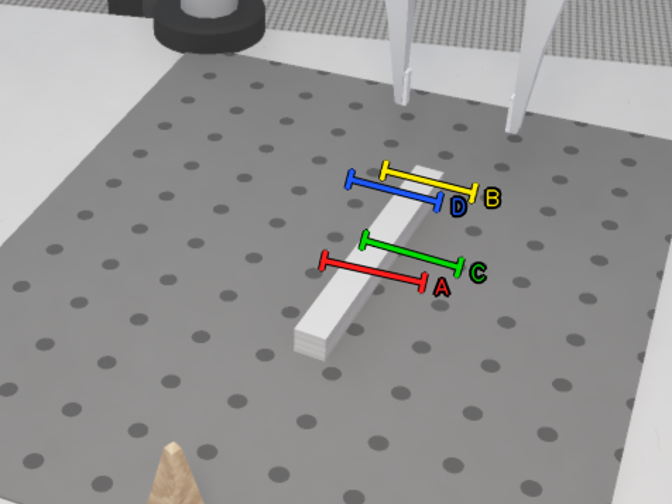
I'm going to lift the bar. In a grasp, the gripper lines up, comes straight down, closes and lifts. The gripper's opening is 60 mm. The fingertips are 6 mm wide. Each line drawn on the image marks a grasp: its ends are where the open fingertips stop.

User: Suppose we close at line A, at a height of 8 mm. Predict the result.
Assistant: It's held firmly, and lifts cleanly.
